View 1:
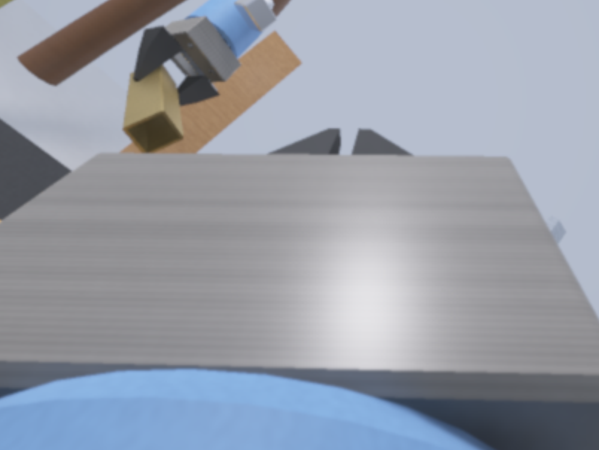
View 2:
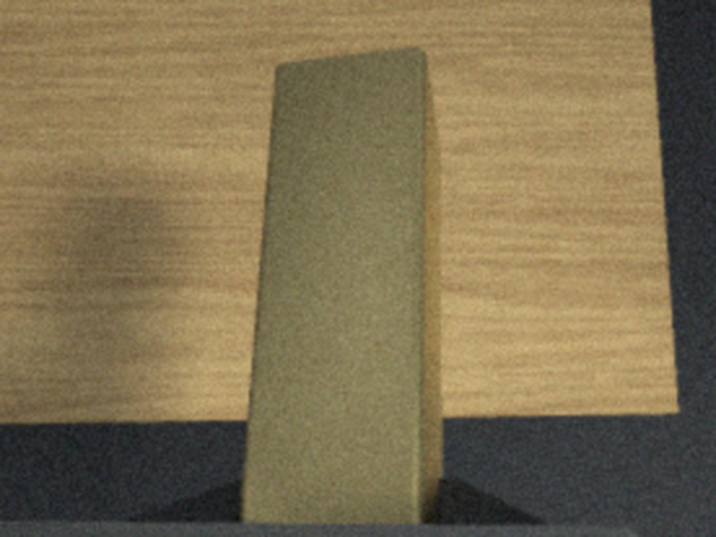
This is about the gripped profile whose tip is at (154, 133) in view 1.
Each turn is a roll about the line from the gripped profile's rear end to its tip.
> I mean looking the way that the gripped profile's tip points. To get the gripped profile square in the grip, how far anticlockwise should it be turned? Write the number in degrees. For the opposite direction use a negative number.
-7.8
